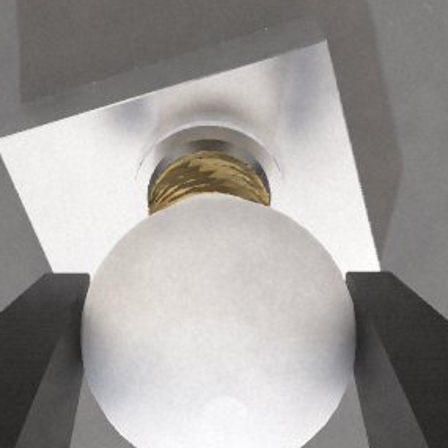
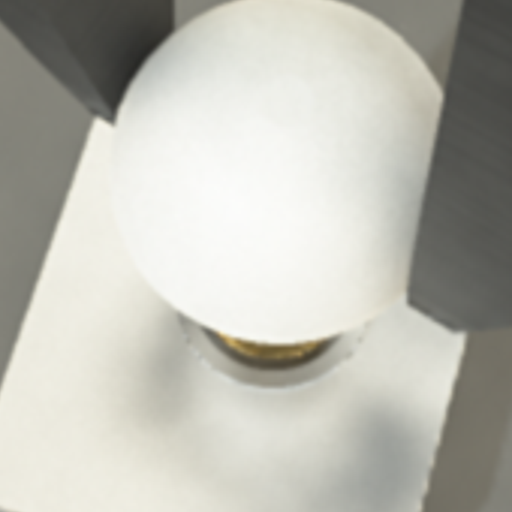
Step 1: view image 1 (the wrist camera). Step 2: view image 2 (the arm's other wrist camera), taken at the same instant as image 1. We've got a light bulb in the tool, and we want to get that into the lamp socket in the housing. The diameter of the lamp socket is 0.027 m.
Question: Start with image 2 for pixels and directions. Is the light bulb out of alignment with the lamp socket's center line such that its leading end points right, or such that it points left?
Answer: Left
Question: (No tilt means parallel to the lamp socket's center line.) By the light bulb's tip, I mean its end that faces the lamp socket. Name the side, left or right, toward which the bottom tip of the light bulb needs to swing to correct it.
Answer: right
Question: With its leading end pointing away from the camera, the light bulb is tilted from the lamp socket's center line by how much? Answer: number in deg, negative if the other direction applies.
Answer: 0.6
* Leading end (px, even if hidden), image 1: (209,206)
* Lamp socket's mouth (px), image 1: (209,198)
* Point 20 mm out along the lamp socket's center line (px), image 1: (208,236)
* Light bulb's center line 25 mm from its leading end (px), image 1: (212,256)
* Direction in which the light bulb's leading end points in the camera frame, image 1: [-0.05, -0.45, 0.89]
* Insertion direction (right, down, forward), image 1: [-0.02, -0.46, 0.89]
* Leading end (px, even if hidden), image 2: (272,285)
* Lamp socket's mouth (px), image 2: (273,292)
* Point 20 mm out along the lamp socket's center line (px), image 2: (271,257)
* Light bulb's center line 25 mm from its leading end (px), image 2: (276,240)
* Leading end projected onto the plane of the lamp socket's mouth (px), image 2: (273,292)
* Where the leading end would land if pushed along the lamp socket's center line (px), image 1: (209,198)
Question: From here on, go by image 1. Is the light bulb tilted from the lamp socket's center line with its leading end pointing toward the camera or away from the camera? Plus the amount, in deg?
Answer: Away, 0.6 deg
